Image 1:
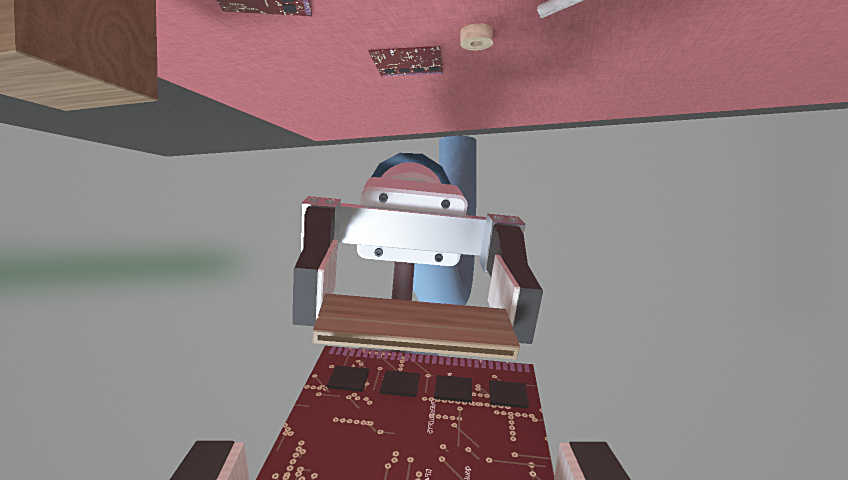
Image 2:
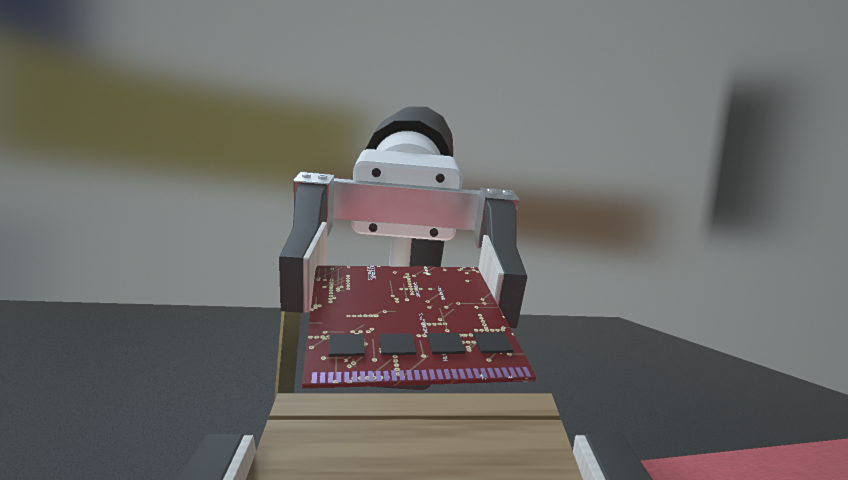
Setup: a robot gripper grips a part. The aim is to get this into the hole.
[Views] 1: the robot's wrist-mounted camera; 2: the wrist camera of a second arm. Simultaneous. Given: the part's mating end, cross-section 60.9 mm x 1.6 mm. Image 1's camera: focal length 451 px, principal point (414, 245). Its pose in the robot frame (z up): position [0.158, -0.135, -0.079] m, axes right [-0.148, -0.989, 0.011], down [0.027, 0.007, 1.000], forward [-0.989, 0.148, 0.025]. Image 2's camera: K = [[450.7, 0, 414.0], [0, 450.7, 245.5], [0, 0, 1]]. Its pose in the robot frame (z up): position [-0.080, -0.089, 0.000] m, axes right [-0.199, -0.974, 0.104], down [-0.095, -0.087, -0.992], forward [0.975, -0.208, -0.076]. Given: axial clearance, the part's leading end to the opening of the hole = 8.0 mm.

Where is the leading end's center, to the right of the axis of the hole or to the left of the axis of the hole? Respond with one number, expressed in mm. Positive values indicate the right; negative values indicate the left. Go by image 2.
2

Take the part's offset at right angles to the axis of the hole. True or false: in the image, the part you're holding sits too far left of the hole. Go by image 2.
False

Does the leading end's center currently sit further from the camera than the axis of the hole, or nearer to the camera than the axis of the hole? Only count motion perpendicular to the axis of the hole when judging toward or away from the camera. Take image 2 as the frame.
further

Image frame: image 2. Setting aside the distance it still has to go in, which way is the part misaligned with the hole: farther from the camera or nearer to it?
Farther

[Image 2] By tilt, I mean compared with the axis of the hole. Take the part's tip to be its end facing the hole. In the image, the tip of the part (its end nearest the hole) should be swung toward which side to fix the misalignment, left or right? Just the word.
left

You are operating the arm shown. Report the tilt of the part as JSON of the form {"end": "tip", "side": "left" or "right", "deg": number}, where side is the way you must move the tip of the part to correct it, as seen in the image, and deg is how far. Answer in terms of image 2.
{"end": "tip", "side": "left", "deg": 7.9}

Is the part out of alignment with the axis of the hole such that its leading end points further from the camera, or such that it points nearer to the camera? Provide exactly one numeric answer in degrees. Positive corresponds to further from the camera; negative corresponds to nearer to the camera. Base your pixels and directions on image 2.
0.3

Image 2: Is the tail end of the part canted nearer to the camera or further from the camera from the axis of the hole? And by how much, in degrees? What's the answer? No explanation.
0.3° nearer

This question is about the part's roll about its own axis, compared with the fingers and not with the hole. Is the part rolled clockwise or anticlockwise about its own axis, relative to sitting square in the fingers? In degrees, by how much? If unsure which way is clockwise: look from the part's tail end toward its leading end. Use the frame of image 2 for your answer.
0.0°

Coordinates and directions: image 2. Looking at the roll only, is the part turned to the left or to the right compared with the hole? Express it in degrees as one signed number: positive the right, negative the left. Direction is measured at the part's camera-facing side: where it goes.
5.1

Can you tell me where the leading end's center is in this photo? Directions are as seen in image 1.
(426, 356)

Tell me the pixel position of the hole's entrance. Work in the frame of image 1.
(416, 345)

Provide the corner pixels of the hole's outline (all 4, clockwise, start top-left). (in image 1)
(319, 335), (512, 350), (511, 355), (319, 340)

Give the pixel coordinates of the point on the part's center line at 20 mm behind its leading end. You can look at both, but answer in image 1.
(418, 404)

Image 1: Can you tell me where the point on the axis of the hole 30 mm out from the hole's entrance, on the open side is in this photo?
(419, 418)

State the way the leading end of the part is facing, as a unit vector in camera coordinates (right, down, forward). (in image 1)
[0.12, -0.38, 0.91]

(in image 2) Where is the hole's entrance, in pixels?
(414, 400)

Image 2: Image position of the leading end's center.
(424, 383)

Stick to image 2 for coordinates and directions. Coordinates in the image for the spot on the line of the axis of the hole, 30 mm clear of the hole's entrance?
(414, 324)

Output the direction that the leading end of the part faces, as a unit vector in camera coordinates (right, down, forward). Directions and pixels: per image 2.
[0.14, 0.44, -0.89]

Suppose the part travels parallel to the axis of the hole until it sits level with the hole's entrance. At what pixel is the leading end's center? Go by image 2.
(424, 406)

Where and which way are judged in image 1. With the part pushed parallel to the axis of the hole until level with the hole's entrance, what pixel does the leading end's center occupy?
(425, 340)
